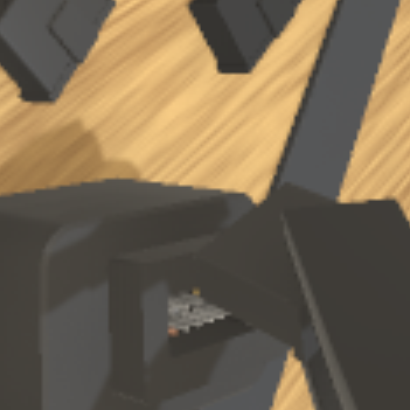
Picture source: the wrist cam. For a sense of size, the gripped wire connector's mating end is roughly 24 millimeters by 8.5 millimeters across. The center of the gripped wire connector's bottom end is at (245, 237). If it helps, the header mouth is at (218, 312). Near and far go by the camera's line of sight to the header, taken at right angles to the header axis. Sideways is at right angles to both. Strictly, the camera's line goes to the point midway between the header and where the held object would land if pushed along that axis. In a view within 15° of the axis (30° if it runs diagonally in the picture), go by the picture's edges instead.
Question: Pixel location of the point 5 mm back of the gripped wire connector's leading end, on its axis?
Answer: (270, 249)

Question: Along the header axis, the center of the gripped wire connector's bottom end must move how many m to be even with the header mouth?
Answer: 0.0073 m

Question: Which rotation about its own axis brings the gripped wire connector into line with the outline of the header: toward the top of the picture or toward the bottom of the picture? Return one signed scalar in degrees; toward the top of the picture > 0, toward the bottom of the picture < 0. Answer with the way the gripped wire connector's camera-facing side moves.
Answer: 22

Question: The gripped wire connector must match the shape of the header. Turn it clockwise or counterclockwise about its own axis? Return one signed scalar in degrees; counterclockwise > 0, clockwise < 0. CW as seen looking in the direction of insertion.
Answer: -22

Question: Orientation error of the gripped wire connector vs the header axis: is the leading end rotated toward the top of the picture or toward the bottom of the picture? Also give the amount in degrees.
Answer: 13 deg up

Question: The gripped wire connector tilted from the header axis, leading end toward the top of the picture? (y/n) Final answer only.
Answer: Yes

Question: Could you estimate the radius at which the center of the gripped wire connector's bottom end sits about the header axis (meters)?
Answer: 0.0128
